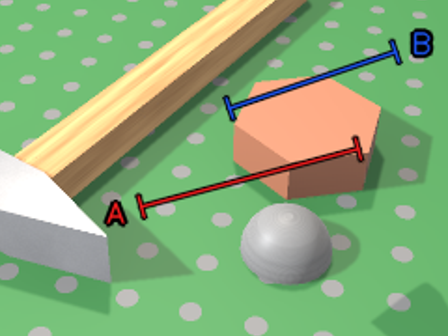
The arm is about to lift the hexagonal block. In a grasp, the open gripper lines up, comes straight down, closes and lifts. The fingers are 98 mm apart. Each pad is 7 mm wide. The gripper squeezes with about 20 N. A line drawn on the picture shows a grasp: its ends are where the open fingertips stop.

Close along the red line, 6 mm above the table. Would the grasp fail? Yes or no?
Yes
